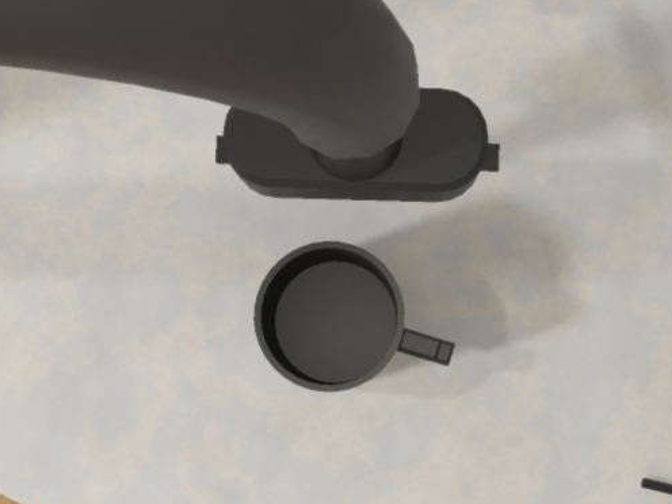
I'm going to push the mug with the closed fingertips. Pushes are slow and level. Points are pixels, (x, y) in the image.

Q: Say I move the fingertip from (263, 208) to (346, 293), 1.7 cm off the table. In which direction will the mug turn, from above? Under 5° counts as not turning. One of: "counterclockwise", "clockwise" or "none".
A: clockwise
